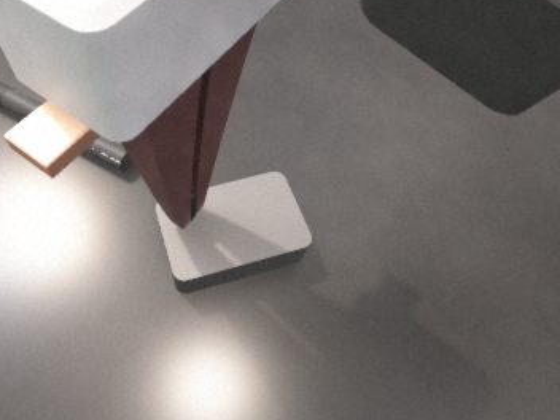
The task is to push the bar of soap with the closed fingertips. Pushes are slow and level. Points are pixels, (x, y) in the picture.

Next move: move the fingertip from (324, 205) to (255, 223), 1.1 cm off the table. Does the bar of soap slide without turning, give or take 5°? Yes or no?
Yes
